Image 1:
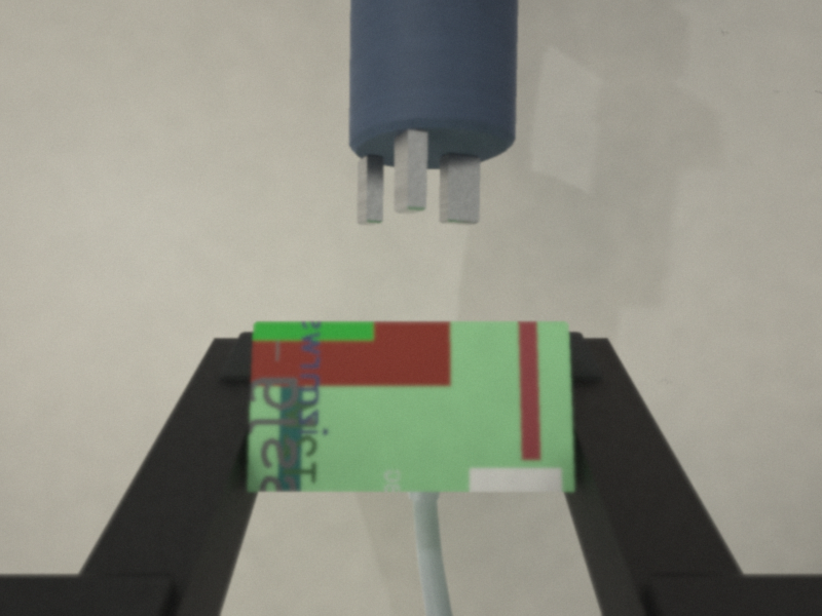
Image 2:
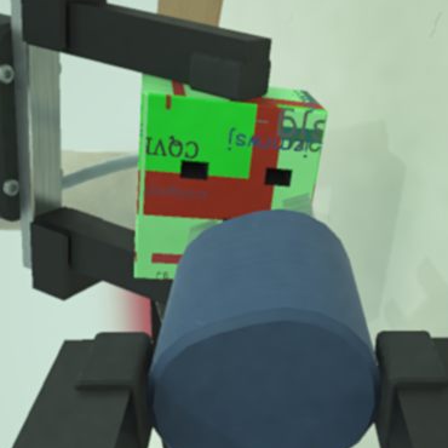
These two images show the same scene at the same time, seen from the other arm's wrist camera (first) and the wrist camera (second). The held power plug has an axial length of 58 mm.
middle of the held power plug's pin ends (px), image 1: (428, 221)
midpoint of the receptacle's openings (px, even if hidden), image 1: (423, 333)
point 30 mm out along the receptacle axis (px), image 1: (423, 190)
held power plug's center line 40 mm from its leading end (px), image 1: (431, 34)
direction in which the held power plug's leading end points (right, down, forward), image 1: [-0.01, 1.00, 0.03]
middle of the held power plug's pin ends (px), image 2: (264, 252)
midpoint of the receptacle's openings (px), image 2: (233, 208)
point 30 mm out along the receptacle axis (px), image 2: (248, 256)
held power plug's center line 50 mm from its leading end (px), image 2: (264, 375)
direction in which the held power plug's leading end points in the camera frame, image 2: [-0.04, -0.49, 0.87]
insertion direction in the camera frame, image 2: [-0.19, -0.49, 0.85]
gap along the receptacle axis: 24.7 mm
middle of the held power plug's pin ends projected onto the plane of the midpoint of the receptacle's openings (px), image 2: (249, 213)
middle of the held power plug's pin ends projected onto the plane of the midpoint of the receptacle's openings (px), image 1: (429, 335)

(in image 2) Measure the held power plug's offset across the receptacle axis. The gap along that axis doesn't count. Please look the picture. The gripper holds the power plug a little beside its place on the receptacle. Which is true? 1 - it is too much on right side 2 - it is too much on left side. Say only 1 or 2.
1

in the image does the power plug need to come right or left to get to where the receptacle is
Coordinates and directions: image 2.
left

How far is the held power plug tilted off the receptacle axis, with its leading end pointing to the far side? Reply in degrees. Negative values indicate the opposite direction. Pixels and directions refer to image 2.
3

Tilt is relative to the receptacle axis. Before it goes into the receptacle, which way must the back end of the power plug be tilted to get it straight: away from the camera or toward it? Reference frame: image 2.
The back end must be tilted 3° away from the camera.

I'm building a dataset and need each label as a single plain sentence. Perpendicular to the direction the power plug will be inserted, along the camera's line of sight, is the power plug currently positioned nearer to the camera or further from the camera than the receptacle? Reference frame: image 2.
It is positioned further from the camera.

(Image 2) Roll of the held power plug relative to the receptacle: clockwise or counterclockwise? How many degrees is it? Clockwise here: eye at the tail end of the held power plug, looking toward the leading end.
counterclockwise, 25°

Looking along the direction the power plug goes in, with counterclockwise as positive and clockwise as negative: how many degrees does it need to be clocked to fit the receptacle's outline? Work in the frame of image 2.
-25°

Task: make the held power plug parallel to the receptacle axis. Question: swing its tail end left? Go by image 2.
no

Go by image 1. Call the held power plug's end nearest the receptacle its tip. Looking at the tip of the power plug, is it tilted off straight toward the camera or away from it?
Away

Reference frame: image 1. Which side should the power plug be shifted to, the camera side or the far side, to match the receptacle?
The camera side, 4.7 mm.

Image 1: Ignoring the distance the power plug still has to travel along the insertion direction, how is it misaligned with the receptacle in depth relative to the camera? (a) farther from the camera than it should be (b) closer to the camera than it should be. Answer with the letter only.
a
